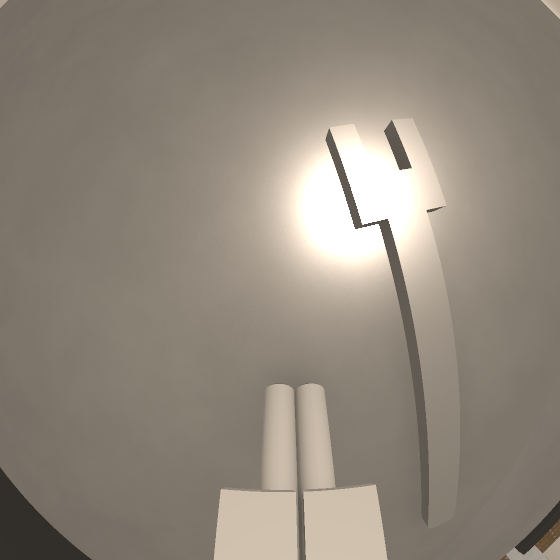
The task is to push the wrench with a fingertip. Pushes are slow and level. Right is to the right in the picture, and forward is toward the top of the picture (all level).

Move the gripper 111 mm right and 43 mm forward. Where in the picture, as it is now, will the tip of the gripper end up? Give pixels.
[509, 285]

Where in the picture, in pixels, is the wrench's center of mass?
[431, 349]

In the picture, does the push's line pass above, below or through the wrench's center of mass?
Above it

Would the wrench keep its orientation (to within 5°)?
No.
